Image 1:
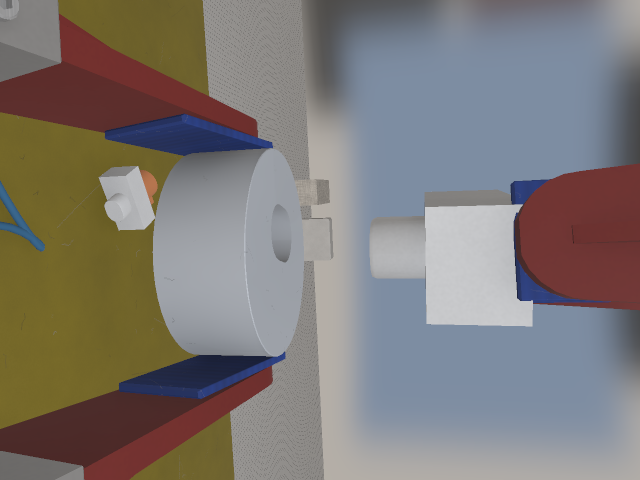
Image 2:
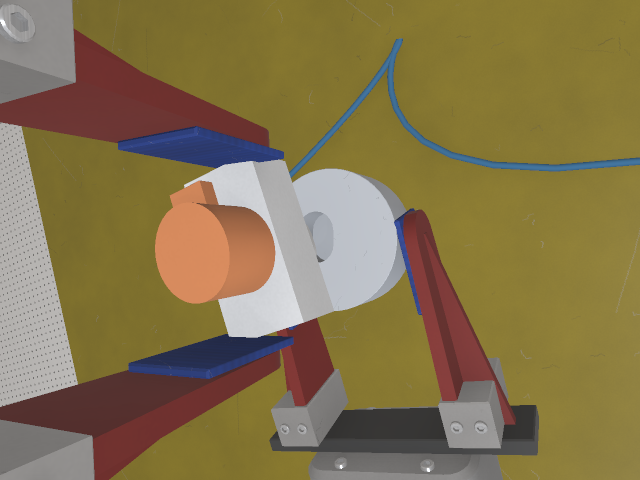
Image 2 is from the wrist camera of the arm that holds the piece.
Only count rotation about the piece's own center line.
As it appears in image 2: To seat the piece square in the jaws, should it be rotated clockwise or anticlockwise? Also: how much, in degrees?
17° clockwise

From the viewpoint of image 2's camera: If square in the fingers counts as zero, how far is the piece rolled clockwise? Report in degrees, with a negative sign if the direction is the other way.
-17
